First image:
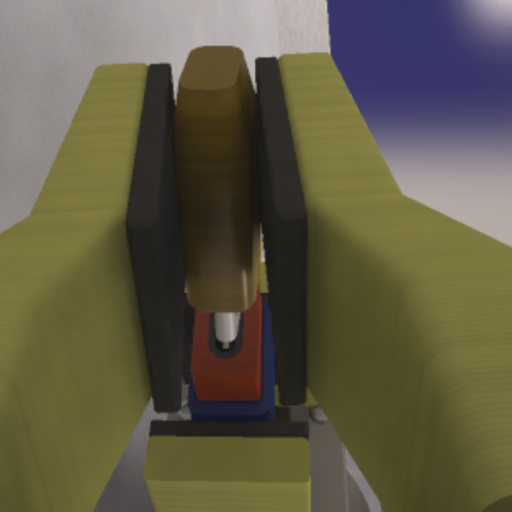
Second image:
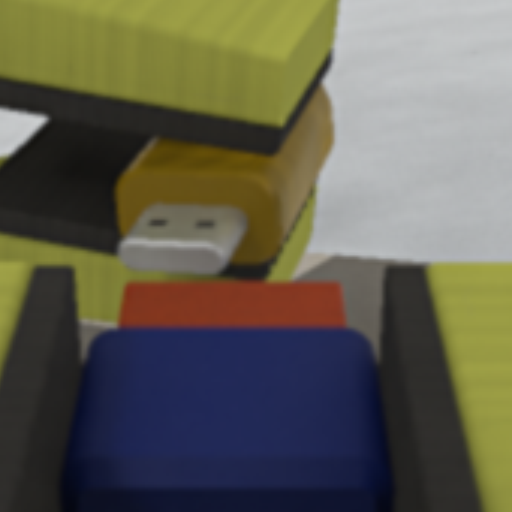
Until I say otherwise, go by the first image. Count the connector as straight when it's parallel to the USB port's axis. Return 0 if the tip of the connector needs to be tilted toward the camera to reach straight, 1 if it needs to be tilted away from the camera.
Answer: 1

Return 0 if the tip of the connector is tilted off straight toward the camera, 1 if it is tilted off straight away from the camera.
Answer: 0

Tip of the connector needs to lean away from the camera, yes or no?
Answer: Yes

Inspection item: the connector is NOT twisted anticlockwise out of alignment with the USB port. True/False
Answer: True

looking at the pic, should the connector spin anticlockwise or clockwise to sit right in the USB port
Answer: anticlockwise

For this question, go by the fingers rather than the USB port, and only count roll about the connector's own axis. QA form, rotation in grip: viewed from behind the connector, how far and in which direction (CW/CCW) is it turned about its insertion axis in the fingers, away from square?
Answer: 9° CW

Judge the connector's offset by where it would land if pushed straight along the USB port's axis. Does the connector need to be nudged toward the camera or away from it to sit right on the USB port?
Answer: Away from it

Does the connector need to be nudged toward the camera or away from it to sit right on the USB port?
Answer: Away from it

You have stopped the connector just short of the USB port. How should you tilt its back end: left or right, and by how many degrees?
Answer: Left, 3°

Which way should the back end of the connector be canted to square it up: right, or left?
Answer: It should be canted left.
